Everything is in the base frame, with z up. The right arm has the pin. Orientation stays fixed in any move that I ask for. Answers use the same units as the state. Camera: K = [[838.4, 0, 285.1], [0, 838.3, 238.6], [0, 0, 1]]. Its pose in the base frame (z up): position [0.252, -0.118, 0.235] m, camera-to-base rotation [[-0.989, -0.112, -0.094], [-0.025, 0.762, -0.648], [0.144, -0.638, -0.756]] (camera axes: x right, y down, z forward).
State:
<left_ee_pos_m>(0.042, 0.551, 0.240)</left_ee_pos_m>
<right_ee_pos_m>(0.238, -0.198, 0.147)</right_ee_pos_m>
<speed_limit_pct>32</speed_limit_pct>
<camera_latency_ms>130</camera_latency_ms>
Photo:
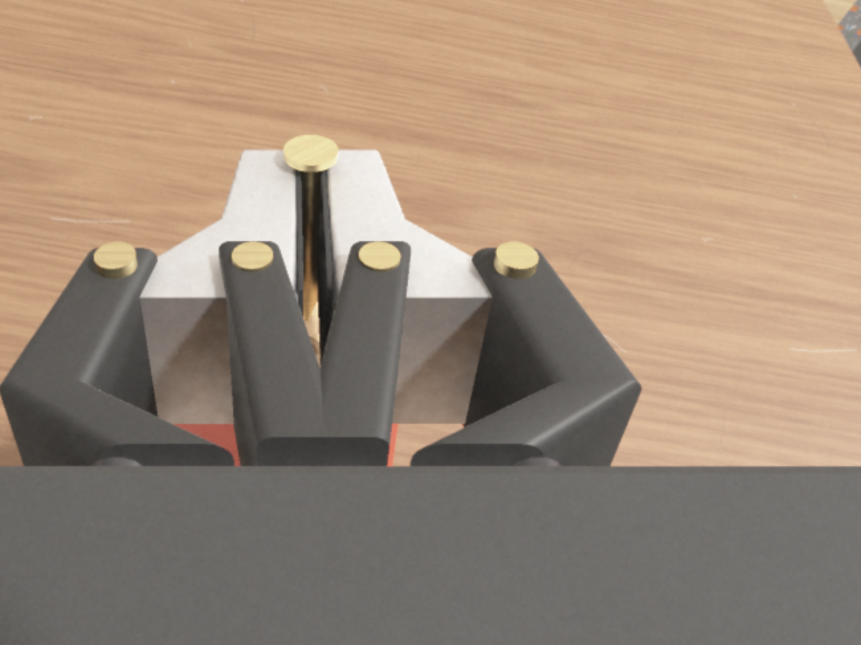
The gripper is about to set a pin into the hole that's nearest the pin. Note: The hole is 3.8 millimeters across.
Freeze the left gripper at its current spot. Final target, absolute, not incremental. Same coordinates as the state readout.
(0.042, 0.551, 0.240)
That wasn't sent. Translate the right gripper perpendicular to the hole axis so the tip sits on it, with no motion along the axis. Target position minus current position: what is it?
(0.000, 0.001, 0.000)
